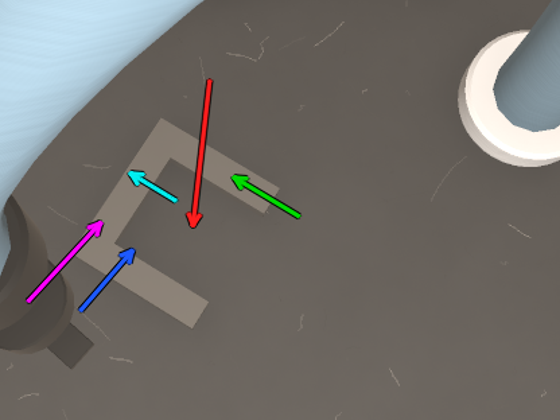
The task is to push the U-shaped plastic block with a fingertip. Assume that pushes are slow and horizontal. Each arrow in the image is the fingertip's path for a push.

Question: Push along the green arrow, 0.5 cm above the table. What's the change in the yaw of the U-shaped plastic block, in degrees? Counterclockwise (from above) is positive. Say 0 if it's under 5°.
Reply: 16

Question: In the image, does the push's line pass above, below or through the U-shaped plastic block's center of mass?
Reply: Above it

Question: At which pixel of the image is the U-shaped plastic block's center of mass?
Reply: [163, 214]

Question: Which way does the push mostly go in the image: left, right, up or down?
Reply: left
